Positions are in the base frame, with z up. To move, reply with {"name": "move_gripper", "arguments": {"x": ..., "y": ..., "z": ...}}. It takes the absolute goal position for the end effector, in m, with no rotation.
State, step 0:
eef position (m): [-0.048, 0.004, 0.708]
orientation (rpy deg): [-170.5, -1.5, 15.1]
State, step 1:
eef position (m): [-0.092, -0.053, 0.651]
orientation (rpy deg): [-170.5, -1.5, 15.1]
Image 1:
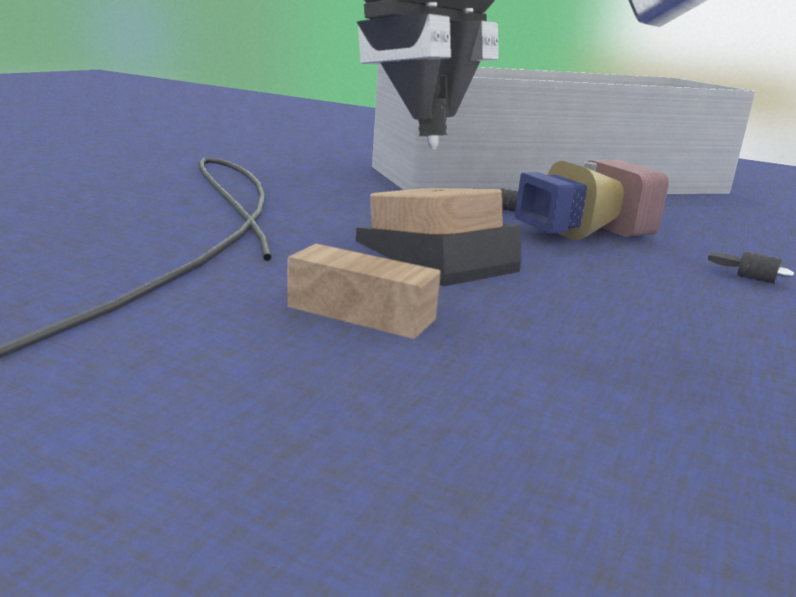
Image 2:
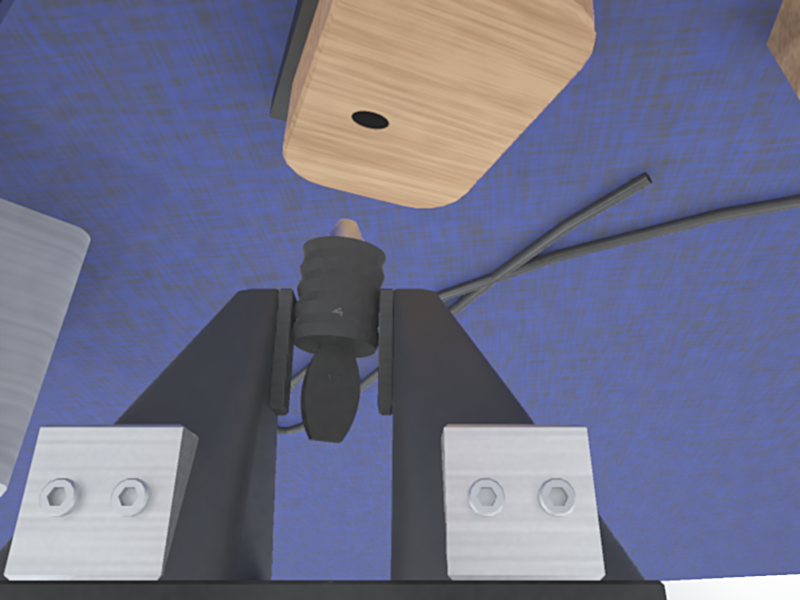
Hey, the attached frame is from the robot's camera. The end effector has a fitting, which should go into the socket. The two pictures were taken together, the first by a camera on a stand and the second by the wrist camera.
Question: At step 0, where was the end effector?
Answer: [-0.048, 0.004, 0.708]
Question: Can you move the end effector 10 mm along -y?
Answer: {"name": "move_gripper", "arguments": {"x": -0.092, "y": -0.063, "z": 0.651}}
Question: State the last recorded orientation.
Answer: [-170.5, -1.5, 15.1]
